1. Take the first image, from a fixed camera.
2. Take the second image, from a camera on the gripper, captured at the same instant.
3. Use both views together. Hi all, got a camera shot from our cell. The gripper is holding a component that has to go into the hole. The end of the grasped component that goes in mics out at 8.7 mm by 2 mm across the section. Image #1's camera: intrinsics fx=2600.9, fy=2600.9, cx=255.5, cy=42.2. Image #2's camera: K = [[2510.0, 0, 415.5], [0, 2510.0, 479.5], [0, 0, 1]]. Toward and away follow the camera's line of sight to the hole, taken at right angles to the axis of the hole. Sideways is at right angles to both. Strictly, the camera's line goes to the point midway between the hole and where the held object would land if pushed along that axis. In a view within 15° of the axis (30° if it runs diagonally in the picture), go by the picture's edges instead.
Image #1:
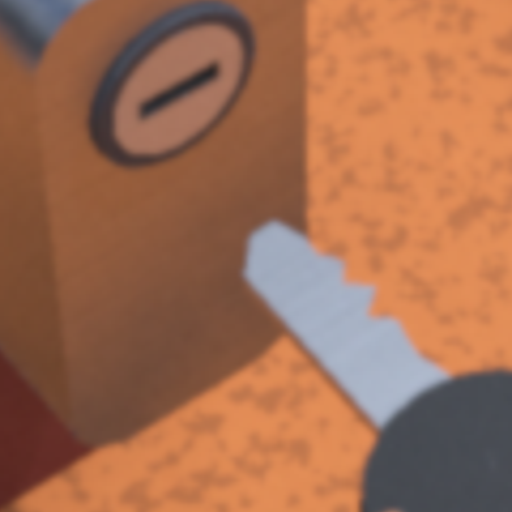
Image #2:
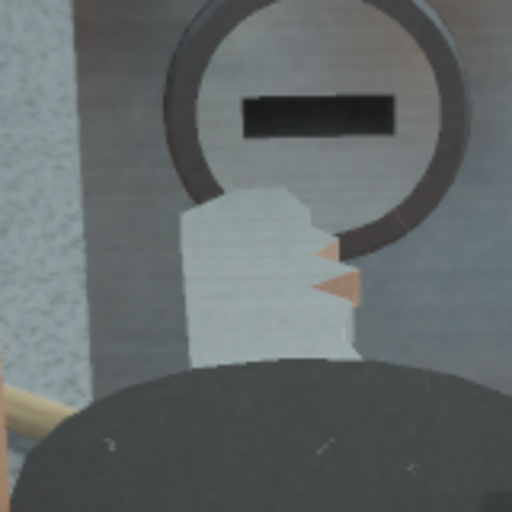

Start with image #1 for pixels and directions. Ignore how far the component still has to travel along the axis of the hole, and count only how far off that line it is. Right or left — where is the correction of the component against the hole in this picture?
Right
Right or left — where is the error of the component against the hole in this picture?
Left
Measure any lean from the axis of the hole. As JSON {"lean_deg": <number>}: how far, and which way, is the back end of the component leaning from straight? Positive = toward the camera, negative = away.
{"lean_deg": -8}
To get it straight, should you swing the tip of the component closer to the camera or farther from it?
farther
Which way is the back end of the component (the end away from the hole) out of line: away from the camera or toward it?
Away from the camera
